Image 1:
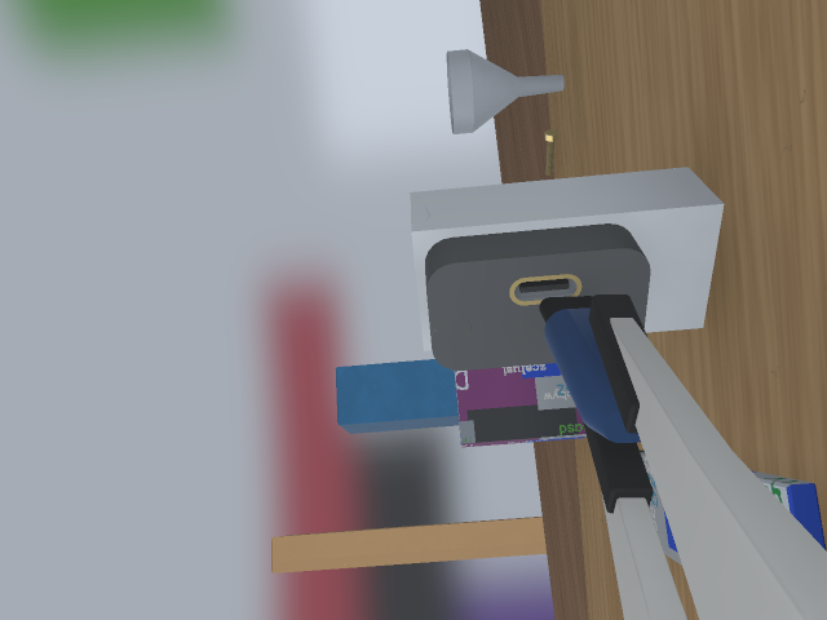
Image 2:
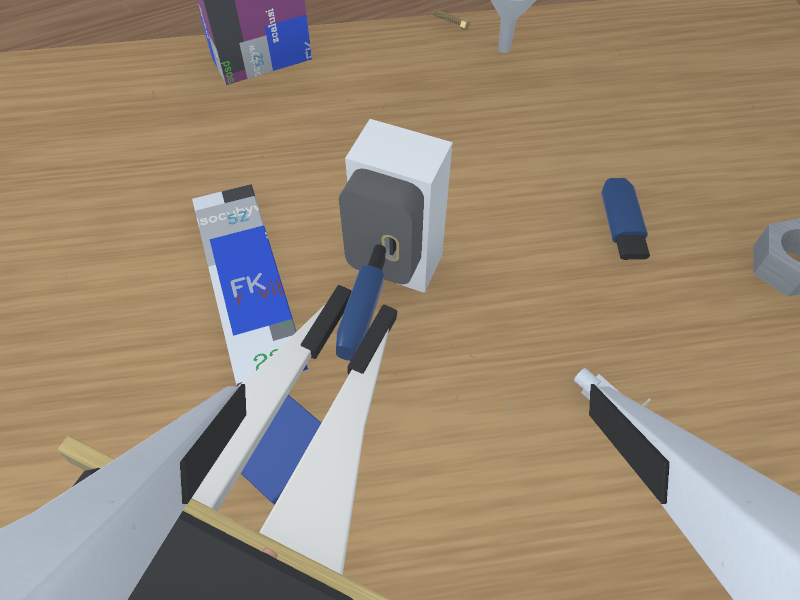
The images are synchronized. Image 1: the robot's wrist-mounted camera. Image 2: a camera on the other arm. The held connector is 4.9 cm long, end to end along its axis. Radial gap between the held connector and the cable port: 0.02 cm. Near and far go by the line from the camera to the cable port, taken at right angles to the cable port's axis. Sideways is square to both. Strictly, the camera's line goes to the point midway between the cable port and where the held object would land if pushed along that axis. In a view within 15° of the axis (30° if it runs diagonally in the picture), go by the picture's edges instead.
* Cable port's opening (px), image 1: (545, 289)
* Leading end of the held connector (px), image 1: (568, 305)
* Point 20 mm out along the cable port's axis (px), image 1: (562, 338)
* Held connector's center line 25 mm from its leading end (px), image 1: (598, 357)
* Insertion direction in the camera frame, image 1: [-0.02, -0.54, 0.84]
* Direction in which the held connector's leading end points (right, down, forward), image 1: [-0.04, -0.43, 0.90]
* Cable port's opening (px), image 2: (390, 248)
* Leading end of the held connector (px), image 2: (379, 253)
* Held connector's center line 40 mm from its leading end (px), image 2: (352, 333)
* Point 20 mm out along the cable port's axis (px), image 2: (371, 284)
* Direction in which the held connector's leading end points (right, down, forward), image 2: [0.26, -0.83, 0.50]
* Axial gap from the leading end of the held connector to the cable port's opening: 1 mm
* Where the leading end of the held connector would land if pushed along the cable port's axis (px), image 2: (380, 252)
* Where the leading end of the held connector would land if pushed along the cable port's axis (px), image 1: (568, 304)
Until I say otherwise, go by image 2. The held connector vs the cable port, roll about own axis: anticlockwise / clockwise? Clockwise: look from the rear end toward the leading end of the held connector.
Clockwise
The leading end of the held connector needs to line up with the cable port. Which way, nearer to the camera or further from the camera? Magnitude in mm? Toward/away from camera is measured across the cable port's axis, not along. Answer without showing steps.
Nearer, 7 mm
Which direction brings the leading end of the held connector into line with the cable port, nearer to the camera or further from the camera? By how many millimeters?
Nearer, 7 mm
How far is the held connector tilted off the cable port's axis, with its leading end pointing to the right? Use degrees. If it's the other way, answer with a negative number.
-7
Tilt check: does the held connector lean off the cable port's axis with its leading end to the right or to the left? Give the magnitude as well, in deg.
Left, 7°
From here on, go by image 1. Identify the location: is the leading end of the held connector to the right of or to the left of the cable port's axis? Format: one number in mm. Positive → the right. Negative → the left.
4
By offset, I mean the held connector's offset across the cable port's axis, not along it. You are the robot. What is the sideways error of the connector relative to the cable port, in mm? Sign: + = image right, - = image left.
+4 mm
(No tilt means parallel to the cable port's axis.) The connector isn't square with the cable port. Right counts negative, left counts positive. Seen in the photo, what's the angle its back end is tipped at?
-4°
